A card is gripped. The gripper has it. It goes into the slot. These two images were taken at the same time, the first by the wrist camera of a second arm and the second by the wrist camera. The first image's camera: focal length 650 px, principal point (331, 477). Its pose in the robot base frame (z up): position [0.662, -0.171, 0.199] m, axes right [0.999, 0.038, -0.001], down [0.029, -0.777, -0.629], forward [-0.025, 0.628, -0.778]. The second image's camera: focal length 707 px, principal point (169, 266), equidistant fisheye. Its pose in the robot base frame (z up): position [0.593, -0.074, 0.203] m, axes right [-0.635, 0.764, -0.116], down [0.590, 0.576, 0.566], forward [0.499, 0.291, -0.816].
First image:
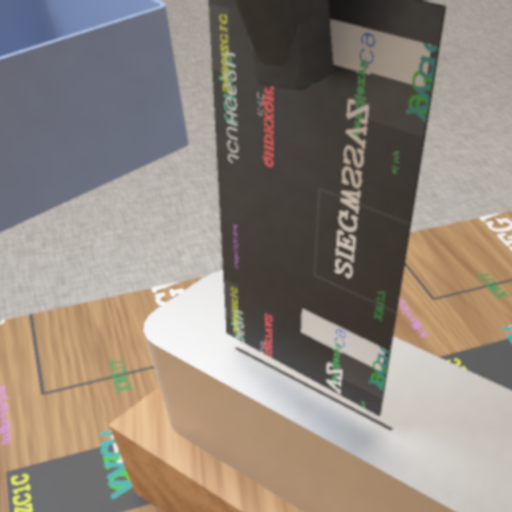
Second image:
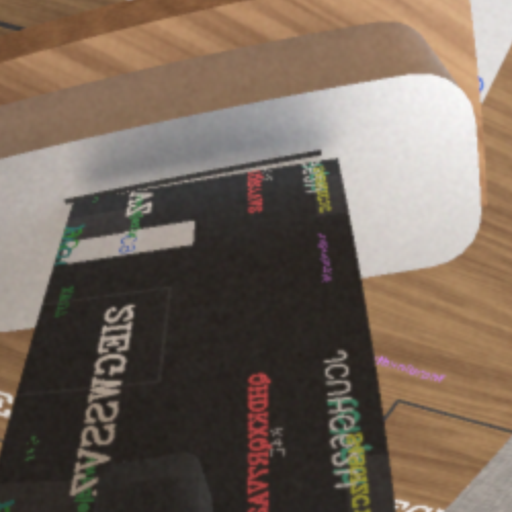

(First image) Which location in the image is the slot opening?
(309, 386)
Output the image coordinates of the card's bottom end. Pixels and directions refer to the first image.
(298, 372)
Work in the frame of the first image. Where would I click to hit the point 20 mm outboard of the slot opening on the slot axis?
(307, 327)
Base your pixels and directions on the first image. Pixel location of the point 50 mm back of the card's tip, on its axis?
(306, 184)
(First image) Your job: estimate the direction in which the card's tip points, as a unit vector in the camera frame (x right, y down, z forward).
[-0.07, 0.70, 0.71]
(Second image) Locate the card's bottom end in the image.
(201, 180)
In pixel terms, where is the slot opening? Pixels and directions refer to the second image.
(188, 177)
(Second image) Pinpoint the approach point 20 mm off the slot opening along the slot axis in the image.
(177, 228)
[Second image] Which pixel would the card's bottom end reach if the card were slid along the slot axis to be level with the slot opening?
(203, 172)
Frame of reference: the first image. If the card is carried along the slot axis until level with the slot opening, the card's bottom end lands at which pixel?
(299, 382)
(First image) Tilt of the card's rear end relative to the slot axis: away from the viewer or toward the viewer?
away
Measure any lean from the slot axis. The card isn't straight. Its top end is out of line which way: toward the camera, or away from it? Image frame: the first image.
away
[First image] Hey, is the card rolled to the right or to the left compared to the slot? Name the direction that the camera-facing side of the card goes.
left
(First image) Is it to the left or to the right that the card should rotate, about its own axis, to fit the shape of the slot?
right
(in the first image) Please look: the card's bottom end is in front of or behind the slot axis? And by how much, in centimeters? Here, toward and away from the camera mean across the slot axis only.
behind, 0.18 cm
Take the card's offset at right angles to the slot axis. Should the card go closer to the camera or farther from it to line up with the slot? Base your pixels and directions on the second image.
Farther
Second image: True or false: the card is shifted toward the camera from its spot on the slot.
True
